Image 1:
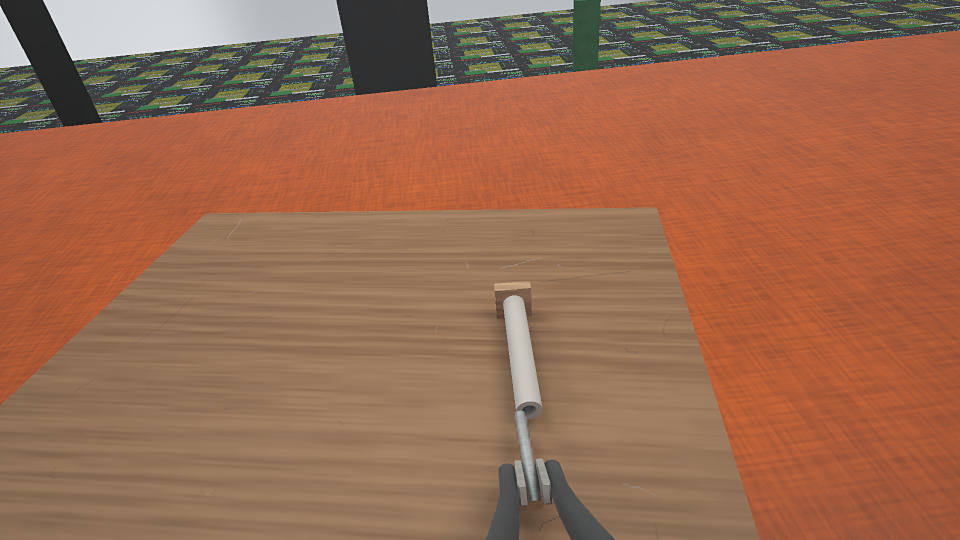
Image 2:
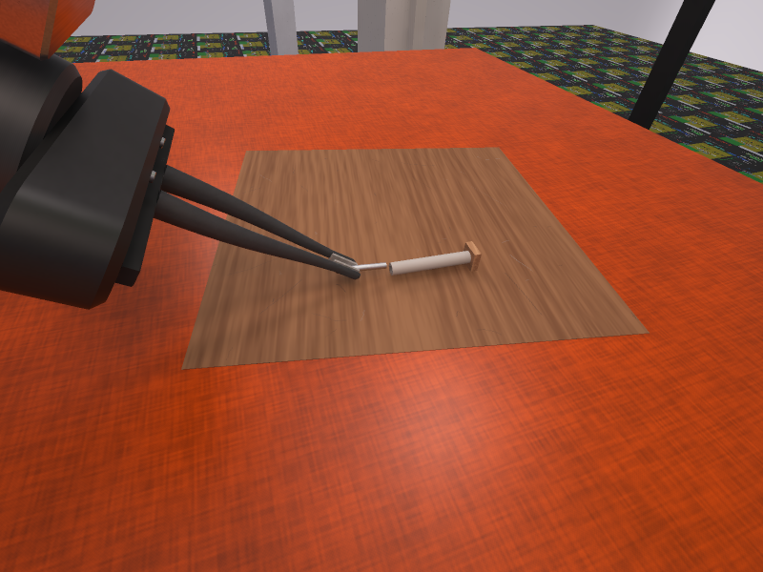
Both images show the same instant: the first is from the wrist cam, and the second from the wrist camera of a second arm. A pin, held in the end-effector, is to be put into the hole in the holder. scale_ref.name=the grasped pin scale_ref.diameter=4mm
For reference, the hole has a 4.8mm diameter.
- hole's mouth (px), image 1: [529, 410]
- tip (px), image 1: [519, 415]
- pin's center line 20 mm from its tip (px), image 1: [528, 466]
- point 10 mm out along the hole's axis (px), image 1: [533, 436]
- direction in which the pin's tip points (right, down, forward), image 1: [-0.06, -0.48, 0.87]
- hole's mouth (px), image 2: [390, 269]
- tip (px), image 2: [385, 265]
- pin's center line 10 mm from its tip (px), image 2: [371, 266]
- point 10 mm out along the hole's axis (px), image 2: [375, 271]
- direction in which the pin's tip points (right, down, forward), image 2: [0.94, -0.11, 0.31]
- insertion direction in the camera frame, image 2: [0.96, -0.16, 0.23]
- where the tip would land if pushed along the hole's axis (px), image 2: [389, 264]
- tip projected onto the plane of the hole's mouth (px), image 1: [519, 409]
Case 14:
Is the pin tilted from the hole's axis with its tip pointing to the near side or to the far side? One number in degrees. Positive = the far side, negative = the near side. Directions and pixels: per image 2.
+4.9
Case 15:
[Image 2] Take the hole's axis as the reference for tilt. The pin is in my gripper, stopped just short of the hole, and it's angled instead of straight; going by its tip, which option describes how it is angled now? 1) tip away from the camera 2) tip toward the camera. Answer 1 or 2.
1
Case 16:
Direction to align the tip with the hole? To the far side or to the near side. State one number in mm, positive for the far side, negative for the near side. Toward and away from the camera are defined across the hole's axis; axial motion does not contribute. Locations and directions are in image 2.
-1.8
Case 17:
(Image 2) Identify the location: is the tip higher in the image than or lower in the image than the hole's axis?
higher
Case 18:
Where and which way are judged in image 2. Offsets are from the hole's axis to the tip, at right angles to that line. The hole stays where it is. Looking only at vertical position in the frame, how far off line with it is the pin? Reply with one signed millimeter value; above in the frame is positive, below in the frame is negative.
+2.9 mm
